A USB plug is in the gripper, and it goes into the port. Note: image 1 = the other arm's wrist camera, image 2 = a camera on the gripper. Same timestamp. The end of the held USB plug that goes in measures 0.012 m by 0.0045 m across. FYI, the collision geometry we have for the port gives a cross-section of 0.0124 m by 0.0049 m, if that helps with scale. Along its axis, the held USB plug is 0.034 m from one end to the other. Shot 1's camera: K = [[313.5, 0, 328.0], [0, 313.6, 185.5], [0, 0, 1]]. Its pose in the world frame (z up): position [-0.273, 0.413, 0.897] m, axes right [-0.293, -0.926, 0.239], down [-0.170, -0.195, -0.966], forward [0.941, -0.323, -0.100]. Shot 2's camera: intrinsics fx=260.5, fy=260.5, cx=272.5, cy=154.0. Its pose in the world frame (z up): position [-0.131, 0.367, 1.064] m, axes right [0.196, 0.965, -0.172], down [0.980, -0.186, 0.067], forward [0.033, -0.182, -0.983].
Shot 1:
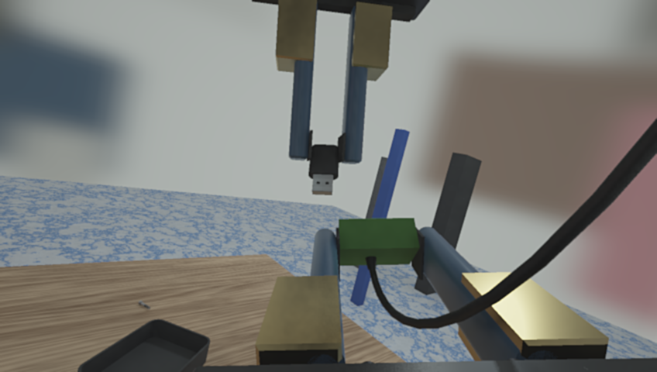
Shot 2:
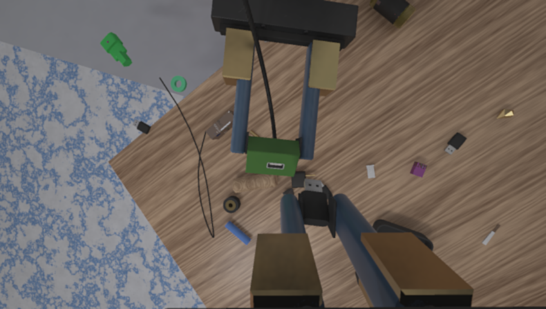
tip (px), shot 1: (322, 193)
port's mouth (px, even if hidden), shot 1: (368, 228)
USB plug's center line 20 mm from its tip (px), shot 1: (324, 165)
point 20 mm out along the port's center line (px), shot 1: (365, 198)
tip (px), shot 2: (312, 181)
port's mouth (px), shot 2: (275, 165)
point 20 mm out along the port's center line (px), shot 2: (275, 185)
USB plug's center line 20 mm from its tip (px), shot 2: (314, 204)
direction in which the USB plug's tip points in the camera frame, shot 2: [0.06, -0.69, 0.72]
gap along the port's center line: 19.6 mm
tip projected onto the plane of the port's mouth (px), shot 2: (309, 161)
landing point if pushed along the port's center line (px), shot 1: (322, 223)
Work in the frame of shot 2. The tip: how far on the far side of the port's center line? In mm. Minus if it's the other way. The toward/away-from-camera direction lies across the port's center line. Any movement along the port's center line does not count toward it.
-1.8
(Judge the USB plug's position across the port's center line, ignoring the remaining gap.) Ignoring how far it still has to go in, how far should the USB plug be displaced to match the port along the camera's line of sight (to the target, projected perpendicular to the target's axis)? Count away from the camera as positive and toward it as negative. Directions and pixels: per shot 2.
+1.8 mm
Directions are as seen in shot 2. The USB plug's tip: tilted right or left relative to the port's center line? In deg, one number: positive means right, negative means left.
3
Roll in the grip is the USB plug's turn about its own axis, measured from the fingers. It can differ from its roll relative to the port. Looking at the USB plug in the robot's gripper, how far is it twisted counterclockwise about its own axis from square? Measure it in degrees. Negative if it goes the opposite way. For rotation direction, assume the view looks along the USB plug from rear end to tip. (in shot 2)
-8
